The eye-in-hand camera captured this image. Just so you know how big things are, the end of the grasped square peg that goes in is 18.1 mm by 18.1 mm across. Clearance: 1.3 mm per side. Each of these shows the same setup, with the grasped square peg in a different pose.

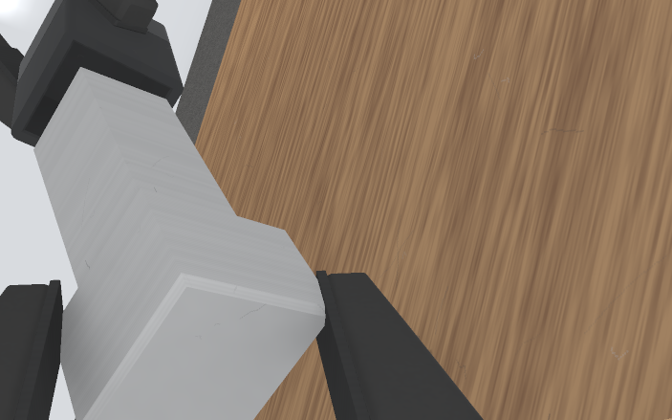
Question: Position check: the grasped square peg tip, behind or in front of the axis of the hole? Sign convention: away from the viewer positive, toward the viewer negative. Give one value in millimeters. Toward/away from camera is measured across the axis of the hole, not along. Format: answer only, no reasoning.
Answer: -2.0

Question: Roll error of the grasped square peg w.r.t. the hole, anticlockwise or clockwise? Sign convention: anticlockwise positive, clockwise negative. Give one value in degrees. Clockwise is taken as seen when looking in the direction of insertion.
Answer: +0.2

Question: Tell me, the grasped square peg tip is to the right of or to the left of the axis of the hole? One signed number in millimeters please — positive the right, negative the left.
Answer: +0.4

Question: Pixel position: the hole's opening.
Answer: (98, 110)

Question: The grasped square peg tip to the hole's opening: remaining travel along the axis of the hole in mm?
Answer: 10.3 mm

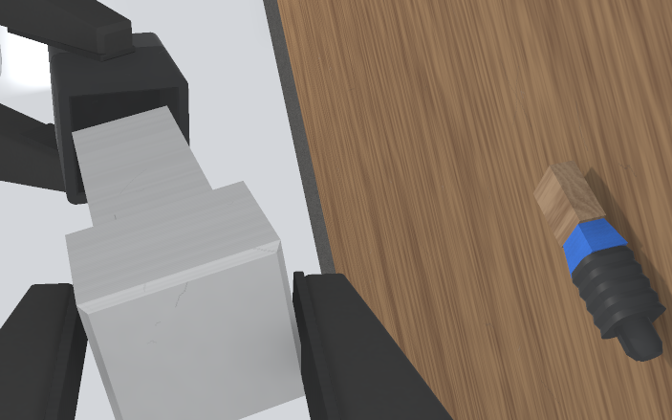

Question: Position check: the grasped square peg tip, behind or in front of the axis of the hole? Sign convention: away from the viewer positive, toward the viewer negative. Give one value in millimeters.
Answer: -0.2

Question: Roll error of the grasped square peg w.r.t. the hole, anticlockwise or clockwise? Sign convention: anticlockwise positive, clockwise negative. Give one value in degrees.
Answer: +11.3

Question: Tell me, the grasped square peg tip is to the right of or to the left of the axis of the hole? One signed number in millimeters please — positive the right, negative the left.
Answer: -0.5

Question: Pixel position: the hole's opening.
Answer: (127, 141)

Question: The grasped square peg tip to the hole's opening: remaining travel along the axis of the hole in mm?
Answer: 9.6 mm
